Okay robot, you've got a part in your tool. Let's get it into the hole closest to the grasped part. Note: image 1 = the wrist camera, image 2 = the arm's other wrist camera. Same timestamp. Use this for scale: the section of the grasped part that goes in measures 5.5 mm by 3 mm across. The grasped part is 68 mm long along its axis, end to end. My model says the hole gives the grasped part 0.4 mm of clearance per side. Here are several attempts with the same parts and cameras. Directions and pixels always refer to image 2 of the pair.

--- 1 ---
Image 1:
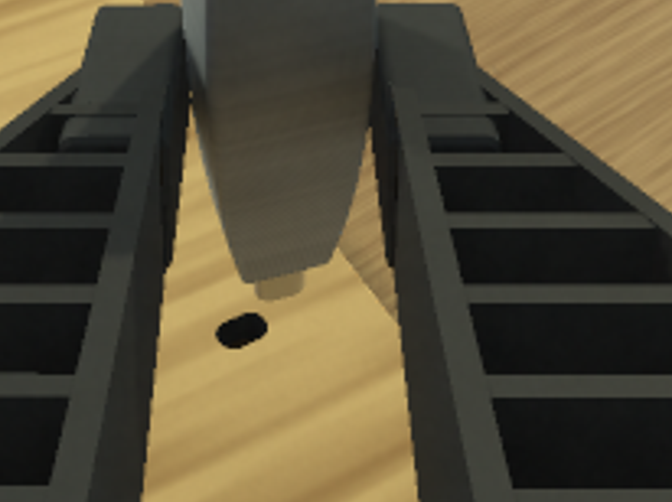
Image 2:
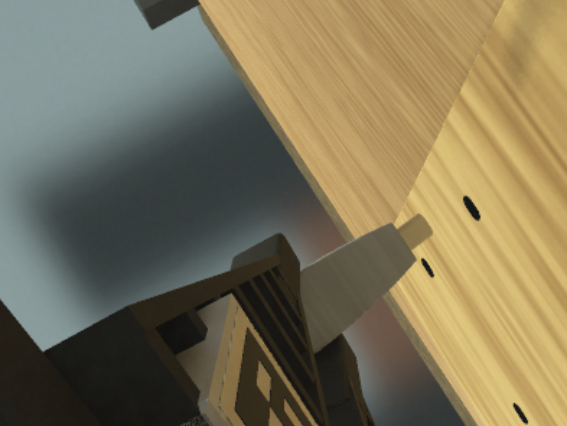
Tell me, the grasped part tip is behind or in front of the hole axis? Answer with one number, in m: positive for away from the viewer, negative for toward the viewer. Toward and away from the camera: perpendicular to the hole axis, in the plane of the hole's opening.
-0.004

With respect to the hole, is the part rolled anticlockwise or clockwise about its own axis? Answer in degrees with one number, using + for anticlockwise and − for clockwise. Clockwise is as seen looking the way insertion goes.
-16

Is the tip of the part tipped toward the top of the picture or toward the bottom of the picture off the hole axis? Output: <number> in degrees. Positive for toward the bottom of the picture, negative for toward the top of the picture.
-8

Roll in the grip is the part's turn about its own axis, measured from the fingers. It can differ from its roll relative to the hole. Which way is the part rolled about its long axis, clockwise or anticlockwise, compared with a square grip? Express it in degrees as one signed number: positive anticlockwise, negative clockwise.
+17

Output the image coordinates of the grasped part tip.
[425, 224]

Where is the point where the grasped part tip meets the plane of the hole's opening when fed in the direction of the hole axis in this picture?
[475, 197]

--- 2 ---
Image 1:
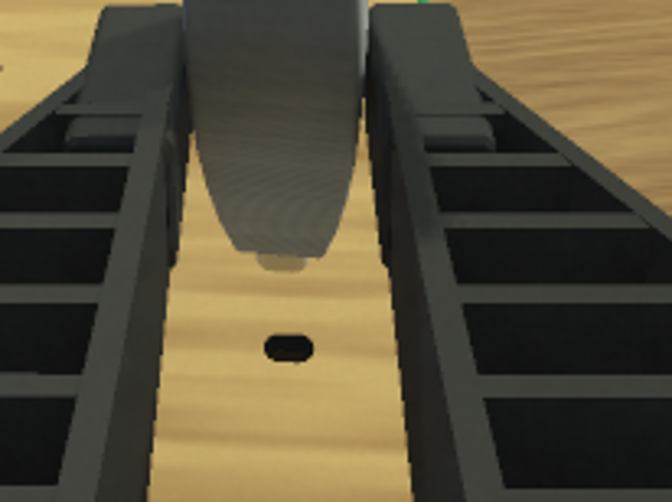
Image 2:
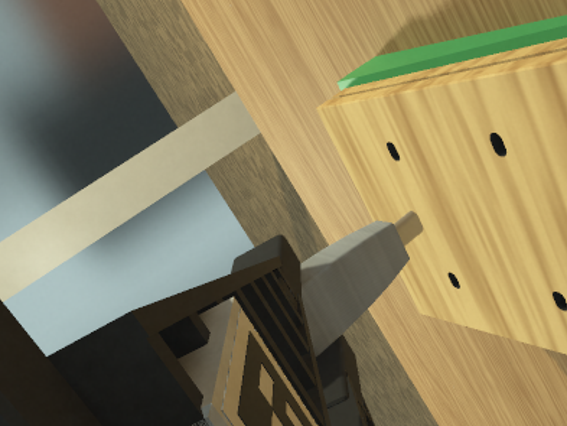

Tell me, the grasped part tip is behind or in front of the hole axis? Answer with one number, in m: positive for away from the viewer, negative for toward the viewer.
-0.003

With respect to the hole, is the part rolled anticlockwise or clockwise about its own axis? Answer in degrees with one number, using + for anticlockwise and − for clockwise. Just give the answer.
-3

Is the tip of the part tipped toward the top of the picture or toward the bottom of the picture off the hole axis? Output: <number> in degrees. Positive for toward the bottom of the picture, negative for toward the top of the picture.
0

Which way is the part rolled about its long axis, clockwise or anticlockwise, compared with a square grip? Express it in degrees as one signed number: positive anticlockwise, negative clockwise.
-6

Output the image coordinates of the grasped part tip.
[416, 221]

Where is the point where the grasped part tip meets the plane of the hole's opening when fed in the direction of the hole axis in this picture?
[509, 146]

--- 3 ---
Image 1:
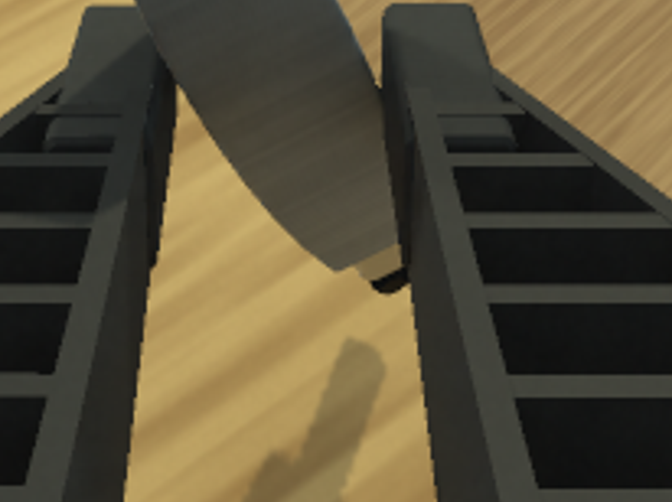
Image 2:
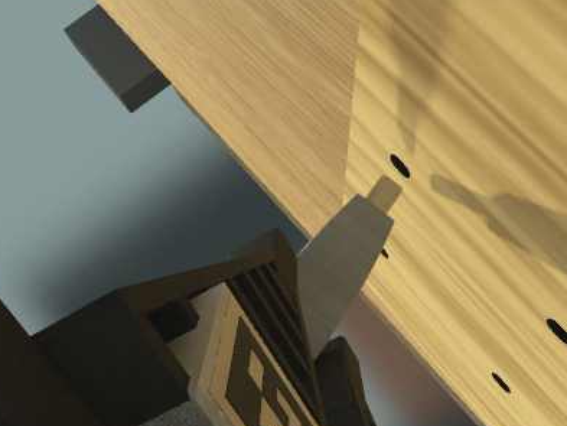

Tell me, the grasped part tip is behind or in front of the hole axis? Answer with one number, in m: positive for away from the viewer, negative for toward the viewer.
-0.001

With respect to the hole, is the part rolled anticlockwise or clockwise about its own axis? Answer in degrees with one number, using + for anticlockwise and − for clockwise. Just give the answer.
-19

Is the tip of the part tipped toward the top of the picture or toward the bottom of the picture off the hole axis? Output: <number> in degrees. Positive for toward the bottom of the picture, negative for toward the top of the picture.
-18

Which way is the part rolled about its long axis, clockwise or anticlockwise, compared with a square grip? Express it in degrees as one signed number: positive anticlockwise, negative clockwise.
+20

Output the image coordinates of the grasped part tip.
[392, 183]

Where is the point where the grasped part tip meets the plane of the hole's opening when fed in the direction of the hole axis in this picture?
[406, 173]

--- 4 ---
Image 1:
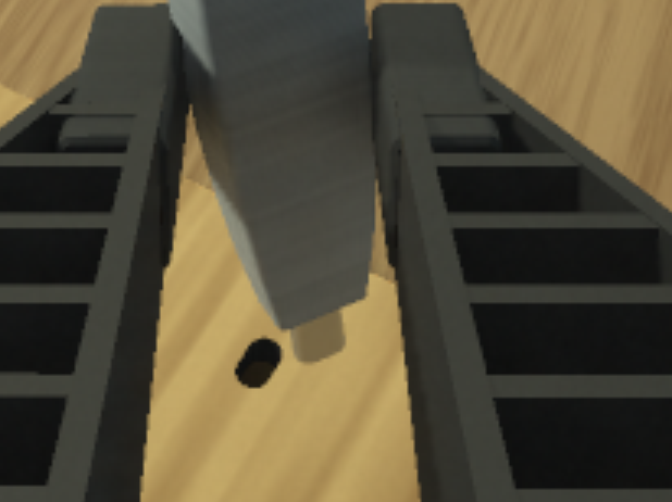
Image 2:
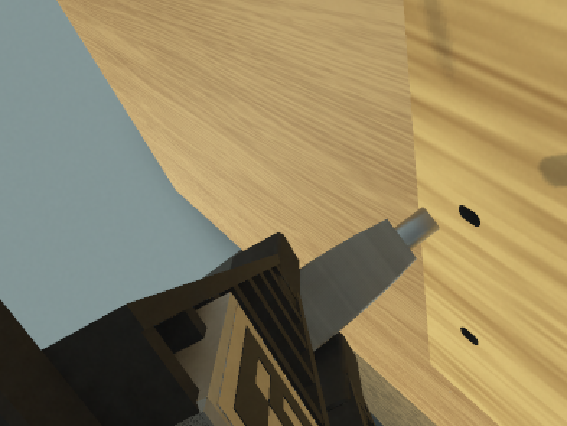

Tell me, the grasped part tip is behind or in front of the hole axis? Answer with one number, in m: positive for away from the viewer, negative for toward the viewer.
-0.005

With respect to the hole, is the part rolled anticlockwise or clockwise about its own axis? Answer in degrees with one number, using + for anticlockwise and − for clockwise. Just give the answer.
-36

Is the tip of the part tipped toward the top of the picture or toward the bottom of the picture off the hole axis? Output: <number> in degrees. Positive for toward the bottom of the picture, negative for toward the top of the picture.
-3

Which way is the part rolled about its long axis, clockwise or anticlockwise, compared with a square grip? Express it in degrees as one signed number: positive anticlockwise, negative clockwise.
+25

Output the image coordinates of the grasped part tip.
[431, 217]

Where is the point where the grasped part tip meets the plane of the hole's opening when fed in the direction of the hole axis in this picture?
[470, 191]
